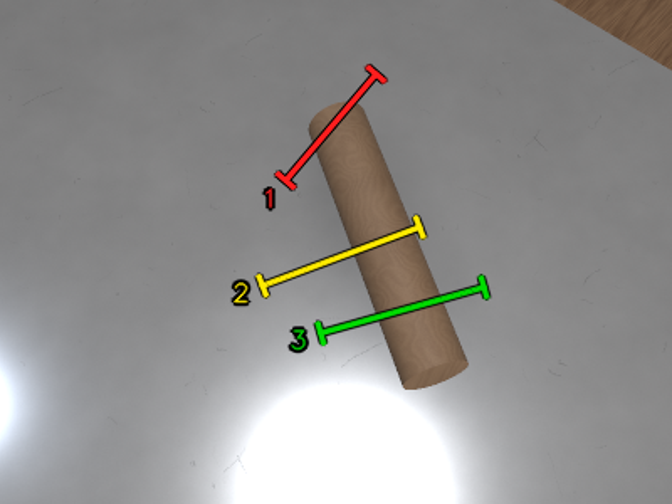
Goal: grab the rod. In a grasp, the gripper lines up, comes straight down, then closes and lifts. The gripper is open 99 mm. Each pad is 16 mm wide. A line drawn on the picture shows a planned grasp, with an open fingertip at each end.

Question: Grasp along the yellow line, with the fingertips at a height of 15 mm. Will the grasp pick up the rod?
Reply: Yes.
